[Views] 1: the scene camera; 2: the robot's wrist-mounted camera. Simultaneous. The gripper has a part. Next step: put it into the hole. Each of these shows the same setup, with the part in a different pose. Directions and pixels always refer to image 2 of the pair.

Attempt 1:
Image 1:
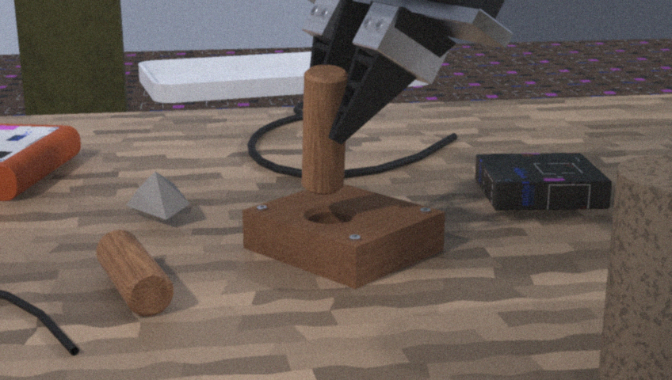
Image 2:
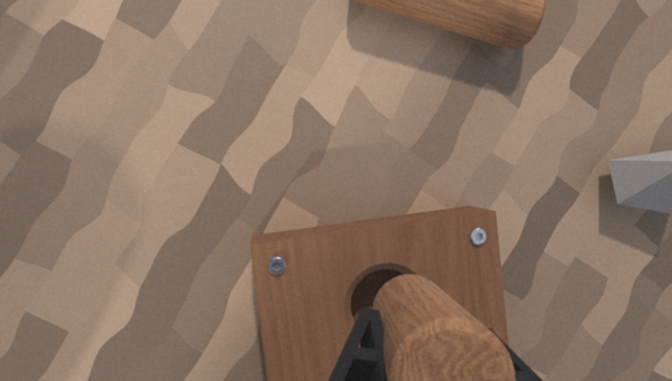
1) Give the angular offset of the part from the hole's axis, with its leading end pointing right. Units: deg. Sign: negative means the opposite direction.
9
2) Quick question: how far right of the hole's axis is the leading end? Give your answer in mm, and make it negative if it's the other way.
2
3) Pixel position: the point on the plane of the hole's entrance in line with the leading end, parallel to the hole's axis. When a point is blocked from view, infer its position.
(395, 297)

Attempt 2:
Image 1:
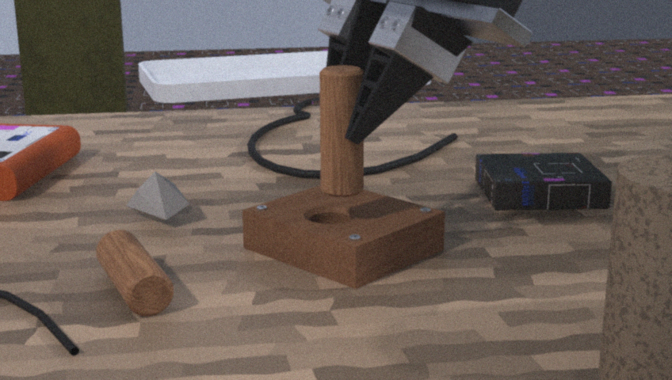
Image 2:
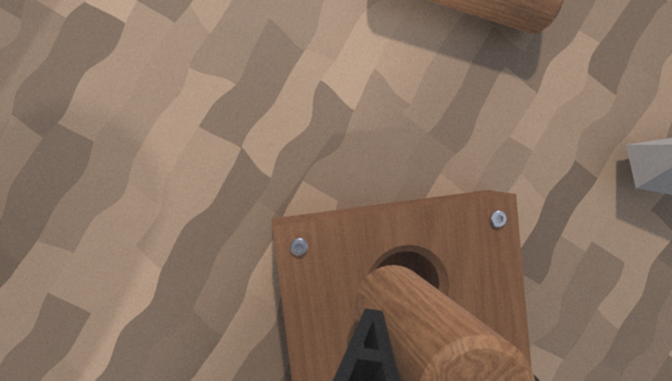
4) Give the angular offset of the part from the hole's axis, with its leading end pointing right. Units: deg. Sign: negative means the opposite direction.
0
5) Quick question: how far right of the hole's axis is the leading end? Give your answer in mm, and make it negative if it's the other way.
-7
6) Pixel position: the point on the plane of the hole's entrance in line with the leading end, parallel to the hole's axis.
(378, 288)

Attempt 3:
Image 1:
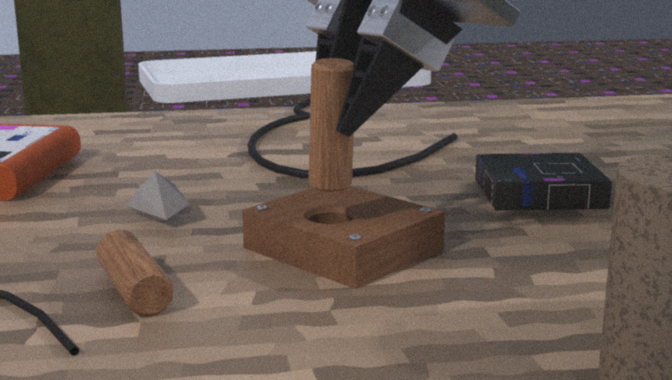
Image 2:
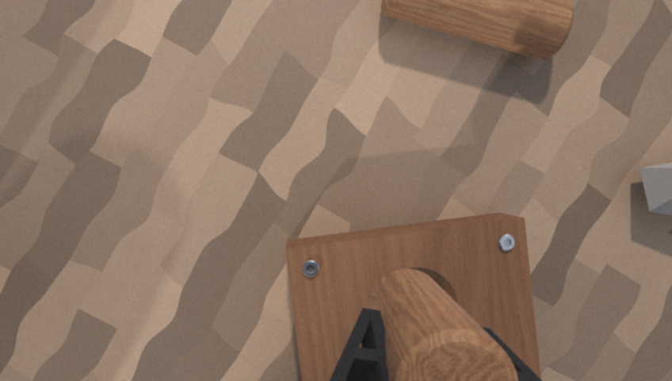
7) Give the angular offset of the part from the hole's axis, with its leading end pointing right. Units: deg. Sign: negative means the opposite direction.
4
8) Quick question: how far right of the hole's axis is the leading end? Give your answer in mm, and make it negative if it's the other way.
-6
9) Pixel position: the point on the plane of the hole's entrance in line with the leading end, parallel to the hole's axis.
(393, 289)

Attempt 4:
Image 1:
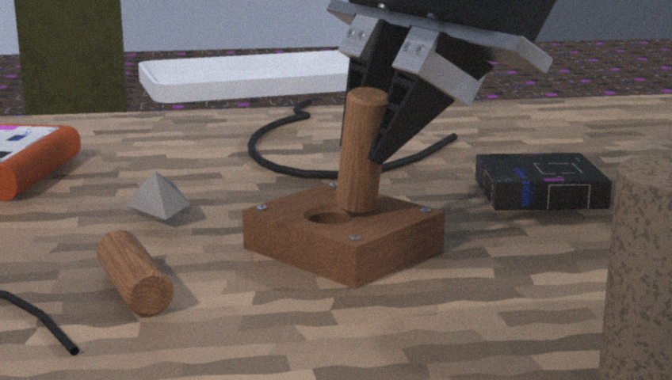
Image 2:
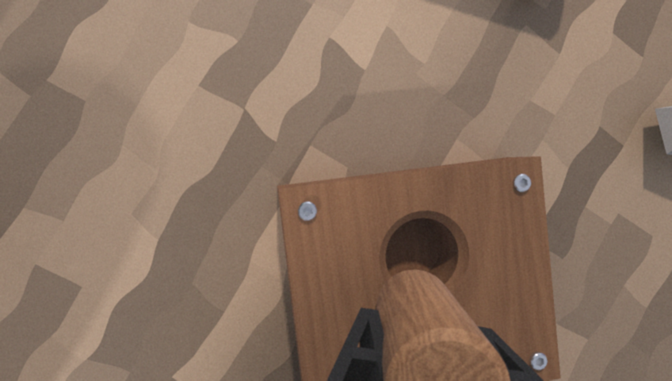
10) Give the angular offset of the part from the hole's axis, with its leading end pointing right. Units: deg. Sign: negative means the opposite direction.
11
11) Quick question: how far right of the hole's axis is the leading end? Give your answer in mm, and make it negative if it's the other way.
-3
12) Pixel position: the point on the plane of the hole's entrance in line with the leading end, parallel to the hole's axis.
(410, 302)

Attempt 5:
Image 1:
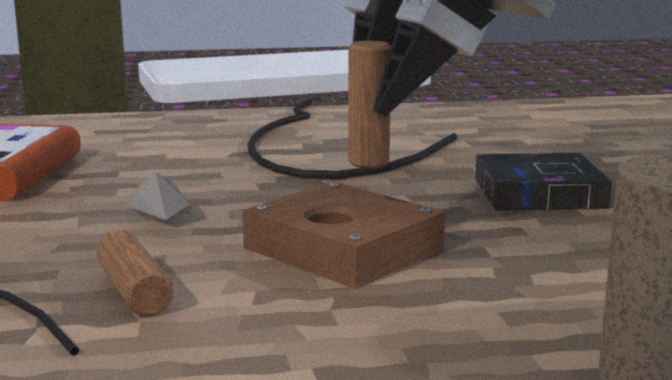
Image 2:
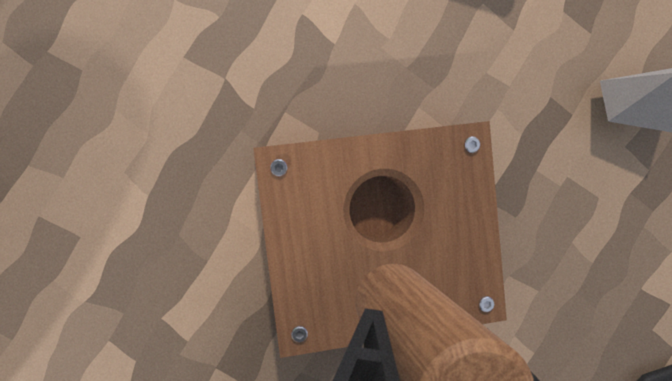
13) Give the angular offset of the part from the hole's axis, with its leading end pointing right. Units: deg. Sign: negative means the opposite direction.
0
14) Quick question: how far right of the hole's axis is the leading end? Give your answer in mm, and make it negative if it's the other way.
-3
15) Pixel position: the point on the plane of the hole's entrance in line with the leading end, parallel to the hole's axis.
(373, 278)

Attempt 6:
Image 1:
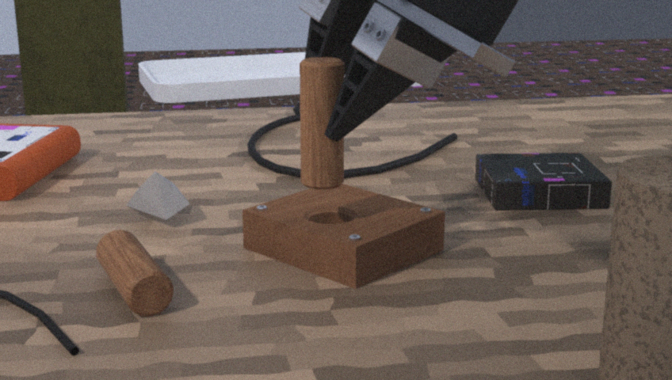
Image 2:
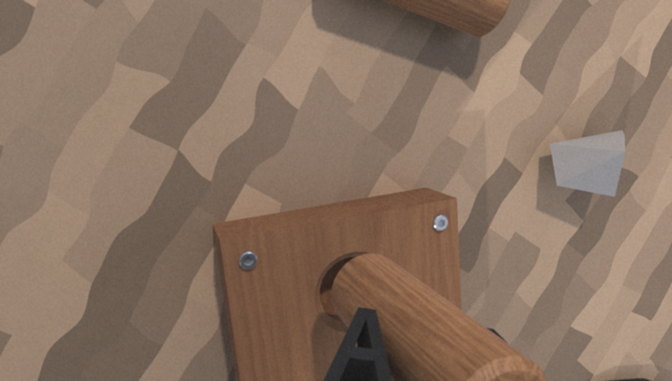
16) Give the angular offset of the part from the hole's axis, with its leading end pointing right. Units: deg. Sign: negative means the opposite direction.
-1
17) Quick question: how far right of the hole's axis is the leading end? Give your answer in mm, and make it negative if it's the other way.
-3
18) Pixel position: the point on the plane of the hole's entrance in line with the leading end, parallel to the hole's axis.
(341, 266)
